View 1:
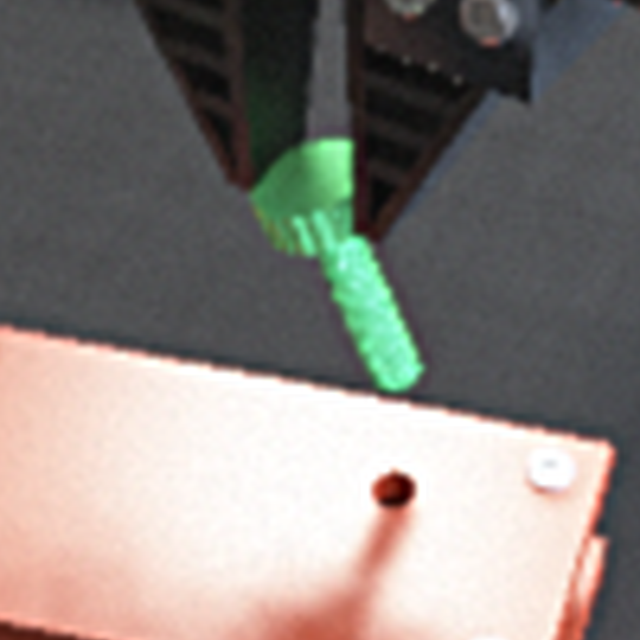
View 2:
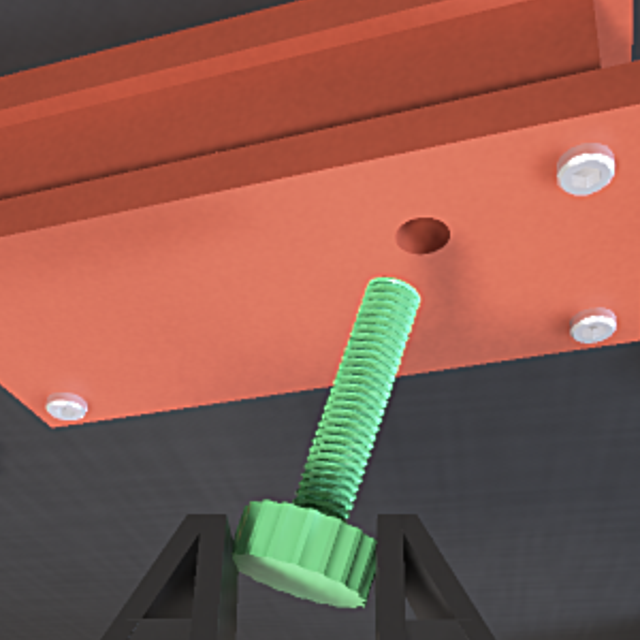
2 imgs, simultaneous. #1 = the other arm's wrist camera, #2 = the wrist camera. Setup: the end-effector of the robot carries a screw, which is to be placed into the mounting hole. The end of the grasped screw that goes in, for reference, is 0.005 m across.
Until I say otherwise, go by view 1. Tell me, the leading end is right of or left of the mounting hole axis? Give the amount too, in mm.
right, 0.3 mm

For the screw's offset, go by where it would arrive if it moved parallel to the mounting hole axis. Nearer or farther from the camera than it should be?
farther

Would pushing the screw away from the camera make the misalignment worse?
Yes

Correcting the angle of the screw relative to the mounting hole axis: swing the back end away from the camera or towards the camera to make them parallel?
towards

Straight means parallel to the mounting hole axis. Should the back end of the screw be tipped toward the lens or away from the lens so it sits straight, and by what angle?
Toward the lens, 5.5°

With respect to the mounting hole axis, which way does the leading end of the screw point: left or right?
right

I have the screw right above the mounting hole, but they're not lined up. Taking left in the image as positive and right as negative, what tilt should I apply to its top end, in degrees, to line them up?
-17.9°
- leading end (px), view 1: (397, 374)
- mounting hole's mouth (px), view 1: (394, 488)
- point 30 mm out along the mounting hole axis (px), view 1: (393, 286)
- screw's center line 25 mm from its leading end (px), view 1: (317, 197)
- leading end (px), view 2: (394, 292)
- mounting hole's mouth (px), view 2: (422, 236)
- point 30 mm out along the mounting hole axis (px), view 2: (432, 524)
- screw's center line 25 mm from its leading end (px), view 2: (305, 555)
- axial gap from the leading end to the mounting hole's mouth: 10.3 mm
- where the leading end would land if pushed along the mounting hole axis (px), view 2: (391, 195)
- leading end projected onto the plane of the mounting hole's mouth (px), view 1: (397, 440)
